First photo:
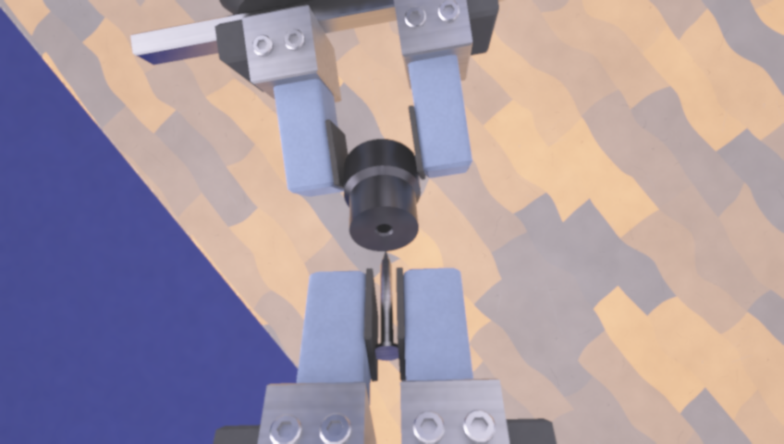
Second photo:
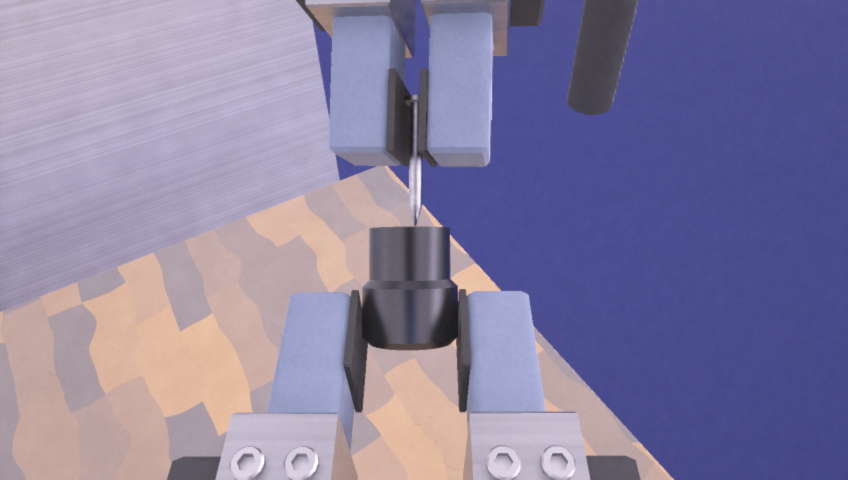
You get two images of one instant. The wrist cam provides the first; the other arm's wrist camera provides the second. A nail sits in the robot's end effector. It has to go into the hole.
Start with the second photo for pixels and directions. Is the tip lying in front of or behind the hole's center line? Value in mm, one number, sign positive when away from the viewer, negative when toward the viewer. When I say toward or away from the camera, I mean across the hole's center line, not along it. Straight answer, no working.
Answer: 7.5
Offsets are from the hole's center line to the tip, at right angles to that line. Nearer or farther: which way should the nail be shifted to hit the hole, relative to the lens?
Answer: Nearer
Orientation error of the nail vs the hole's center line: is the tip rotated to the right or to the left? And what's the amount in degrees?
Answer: Left, 1°
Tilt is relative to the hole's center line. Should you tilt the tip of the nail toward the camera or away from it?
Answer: toward
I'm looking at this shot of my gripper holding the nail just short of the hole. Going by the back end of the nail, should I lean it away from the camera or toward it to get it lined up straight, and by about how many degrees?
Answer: Away from the camera, 2°
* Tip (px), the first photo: (385, 252)
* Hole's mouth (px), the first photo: (384, 230)
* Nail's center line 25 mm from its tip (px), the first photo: (387, 339)
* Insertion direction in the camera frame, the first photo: [-0.05, -0.75, 0.66]
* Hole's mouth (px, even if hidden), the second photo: (409, 228)
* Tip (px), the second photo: (415, 225)
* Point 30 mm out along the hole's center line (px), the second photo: (408, 86)
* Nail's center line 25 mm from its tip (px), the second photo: (416, 113)
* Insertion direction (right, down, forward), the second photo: [0.01, 1.00, -0.02]
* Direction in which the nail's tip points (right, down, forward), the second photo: [-0.01, 1.00, 0.01]
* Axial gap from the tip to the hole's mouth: 0.8 mm
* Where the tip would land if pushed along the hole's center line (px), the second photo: (415, 229)
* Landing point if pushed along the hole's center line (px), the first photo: (385, 249)
